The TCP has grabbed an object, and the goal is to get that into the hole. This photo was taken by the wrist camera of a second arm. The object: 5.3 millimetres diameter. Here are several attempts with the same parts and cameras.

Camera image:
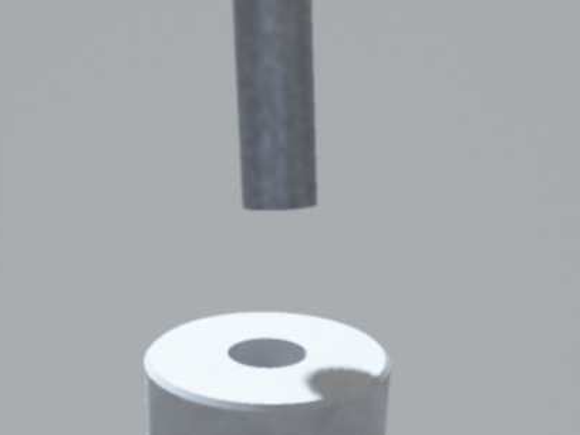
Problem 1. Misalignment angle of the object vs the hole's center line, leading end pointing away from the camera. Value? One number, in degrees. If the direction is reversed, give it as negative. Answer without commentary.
-6
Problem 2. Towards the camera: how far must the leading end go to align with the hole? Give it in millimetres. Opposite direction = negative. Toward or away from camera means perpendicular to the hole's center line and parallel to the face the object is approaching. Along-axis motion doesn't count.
4.1
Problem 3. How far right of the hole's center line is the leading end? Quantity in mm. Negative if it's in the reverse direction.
0.7
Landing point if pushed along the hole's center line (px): (276, 331)
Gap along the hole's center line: 9.6 mm

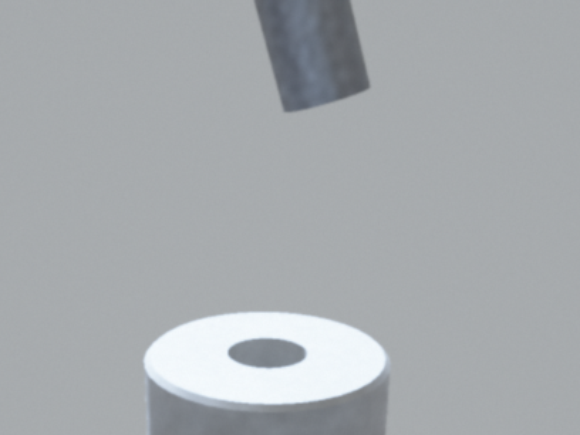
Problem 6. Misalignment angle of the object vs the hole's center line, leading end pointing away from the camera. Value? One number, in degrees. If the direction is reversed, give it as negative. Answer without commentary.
-1
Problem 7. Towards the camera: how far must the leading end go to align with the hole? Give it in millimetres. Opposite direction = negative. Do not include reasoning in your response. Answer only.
-3.2
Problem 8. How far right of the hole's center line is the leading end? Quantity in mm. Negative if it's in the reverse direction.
3.4
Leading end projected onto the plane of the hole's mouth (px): (315, 372)
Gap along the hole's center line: 17.8 mm

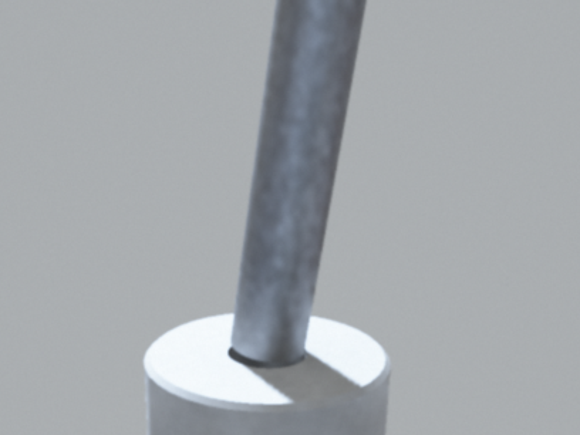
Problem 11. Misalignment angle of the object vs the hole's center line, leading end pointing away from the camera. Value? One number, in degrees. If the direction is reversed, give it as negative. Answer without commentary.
4
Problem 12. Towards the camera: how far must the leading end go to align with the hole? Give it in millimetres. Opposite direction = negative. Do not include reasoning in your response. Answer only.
0.1
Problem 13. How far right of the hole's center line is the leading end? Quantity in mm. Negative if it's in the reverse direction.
0.0
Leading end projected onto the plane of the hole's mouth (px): (267, 351)
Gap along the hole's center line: 0.5 mm

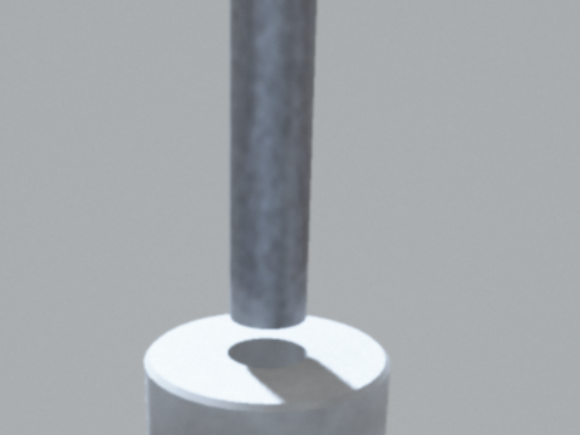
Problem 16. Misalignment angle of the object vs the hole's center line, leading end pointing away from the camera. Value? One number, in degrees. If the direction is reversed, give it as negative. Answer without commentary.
0
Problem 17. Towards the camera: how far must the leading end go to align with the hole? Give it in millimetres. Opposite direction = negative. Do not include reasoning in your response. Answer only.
0.0
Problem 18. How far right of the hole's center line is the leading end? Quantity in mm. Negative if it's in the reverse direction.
0.0
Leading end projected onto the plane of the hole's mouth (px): (267, 352)
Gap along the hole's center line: 2.7 mm

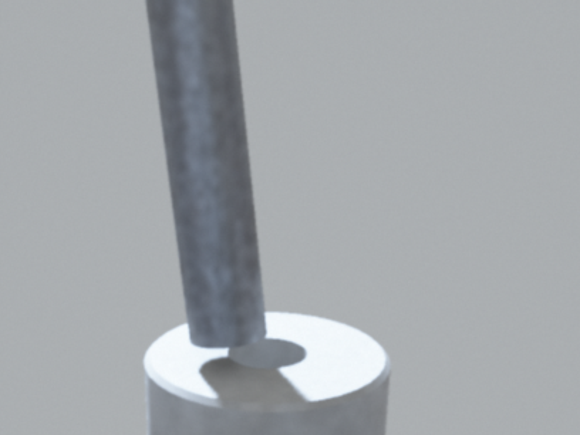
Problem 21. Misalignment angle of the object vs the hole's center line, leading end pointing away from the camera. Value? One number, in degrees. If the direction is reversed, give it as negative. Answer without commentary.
-5
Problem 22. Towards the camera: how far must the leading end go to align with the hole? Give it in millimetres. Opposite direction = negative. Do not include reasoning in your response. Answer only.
-1.7
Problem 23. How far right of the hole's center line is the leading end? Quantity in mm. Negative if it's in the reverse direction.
-2.7
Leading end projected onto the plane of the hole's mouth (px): (228, 361)
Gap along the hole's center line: 1.9 mm

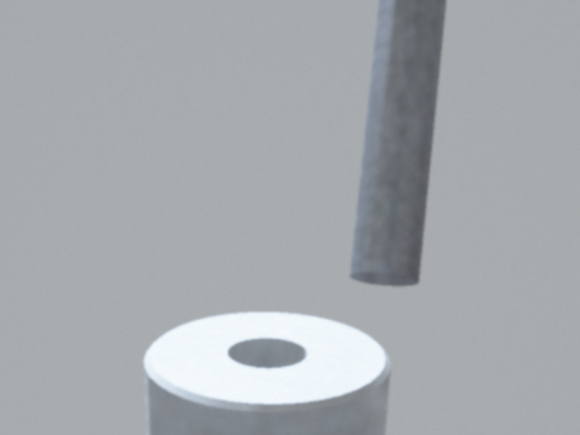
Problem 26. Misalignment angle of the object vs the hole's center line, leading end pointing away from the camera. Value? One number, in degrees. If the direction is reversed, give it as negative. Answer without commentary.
-28
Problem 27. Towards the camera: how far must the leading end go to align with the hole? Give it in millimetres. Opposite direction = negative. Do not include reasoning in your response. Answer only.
8.0
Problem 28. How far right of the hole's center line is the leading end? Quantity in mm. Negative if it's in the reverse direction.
8.3
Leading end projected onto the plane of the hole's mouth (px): (381, 318)
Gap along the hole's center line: 3.2 mm

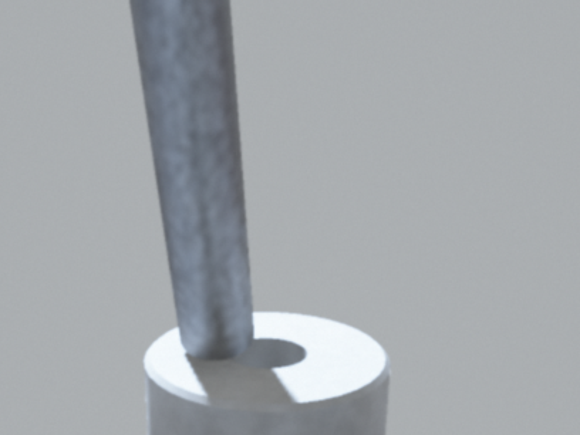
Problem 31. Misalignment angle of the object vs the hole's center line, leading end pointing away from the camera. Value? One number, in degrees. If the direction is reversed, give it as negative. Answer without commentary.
20
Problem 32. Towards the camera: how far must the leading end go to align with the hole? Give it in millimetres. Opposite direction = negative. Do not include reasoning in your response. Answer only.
0.6
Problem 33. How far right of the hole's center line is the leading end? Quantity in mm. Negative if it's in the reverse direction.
-3.6
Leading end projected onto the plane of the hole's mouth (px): (217, 349)
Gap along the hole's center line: 1.1 mm

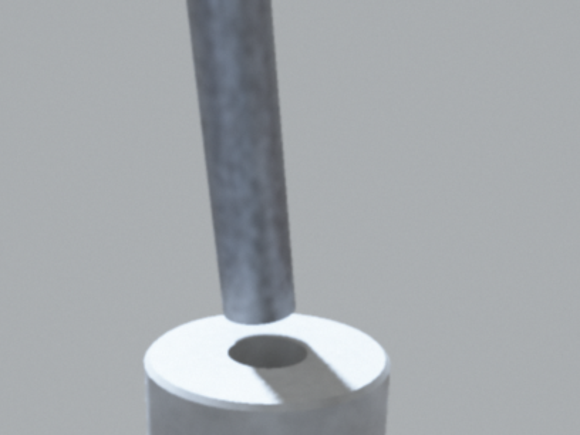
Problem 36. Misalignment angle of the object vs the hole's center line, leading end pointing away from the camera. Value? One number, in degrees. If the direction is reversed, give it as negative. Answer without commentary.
4
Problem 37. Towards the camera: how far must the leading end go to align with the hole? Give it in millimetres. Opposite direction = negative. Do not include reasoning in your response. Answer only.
3.1
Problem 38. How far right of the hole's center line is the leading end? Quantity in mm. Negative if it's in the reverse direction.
-0.6
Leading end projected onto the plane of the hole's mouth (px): (259, 336)
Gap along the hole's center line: 2.1 mm
